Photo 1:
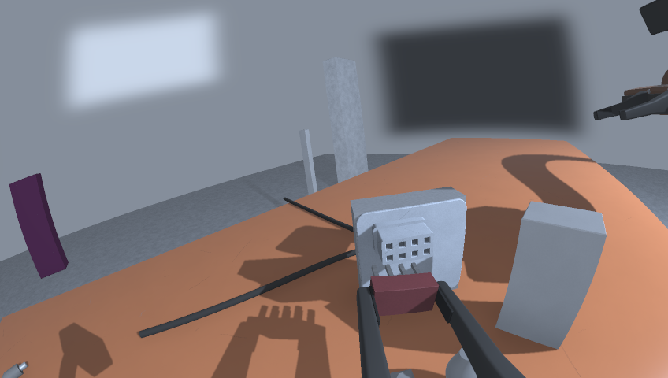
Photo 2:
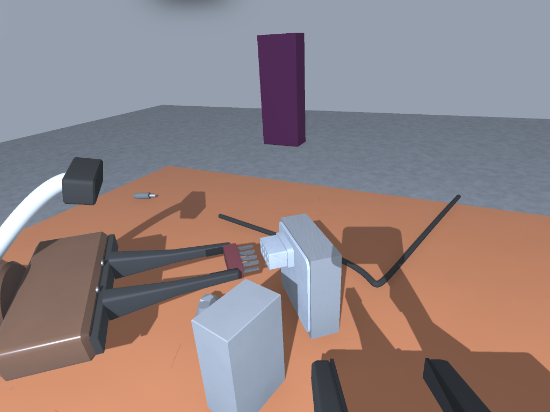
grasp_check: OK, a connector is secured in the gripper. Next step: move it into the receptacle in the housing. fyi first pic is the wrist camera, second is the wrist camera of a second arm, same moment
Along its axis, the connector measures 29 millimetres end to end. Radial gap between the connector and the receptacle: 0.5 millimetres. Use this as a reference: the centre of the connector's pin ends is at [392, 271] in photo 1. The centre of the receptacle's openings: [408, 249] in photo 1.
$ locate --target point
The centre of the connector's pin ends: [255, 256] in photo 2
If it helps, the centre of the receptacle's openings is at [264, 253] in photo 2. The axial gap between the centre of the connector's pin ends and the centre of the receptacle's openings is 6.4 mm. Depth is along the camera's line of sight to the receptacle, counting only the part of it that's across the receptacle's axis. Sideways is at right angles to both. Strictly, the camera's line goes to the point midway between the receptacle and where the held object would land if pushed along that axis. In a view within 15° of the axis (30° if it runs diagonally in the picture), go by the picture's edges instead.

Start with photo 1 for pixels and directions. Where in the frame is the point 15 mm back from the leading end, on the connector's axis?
[399, 286]
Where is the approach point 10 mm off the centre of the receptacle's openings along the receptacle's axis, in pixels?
[413, 257]
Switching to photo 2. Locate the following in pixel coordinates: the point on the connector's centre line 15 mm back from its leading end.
[240, 259]
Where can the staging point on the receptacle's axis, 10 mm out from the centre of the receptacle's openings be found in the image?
[254, 255]
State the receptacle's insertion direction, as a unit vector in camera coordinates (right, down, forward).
[0.96, -0.16, 0.23]
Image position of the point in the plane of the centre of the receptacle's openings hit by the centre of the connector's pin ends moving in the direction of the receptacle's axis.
[262, 255]
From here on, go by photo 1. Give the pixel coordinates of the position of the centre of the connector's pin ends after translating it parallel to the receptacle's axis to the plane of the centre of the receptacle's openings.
[390, 265]
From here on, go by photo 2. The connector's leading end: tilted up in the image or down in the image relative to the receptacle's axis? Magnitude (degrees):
0 degrees
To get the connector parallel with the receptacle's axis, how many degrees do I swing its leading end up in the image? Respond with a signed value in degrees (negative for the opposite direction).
0
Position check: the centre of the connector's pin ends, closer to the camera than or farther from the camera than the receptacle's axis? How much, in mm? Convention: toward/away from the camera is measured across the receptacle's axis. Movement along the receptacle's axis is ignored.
15 mm farther
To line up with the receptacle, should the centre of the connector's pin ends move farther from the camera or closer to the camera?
Closer
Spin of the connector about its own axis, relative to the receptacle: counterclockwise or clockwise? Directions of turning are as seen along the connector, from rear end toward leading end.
Clockwise
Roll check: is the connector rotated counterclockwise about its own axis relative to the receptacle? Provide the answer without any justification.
No
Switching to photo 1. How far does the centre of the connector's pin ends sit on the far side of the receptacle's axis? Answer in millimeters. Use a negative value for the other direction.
5
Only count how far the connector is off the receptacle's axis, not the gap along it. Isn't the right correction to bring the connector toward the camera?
Yes
